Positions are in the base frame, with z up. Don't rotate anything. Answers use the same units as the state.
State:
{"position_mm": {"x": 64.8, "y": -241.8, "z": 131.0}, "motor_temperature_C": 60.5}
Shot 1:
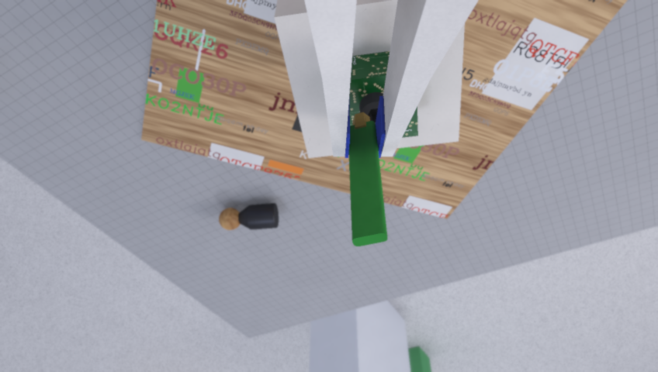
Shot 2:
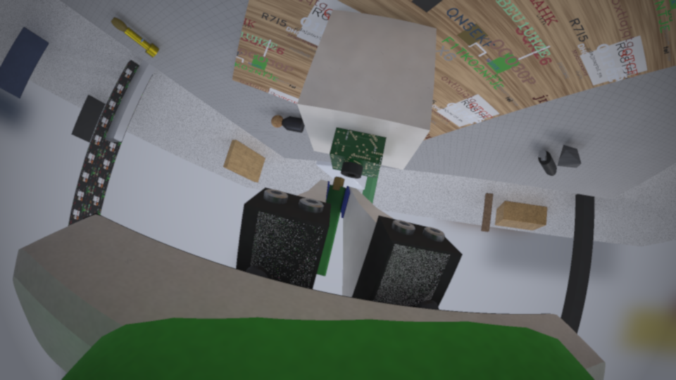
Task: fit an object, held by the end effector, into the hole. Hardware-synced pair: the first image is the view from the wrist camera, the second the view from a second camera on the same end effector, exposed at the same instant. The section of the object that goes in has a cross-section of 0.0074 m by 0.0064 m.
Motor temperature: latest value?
60.5 C
